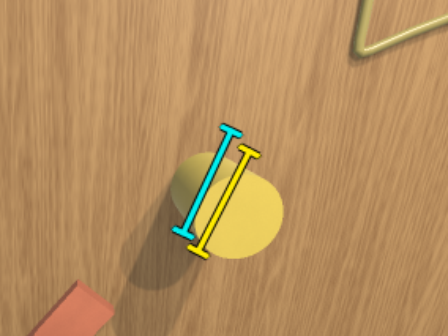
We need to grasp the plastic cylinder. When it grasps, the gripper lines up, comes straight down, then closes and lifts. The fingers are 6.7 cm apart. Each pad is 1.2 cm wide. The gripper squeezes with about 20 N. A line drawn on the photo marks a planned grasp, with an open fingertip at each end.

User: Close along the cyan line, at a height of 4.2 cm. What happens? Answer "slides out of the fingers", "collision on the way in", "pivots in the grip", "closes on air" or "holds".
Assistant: holds
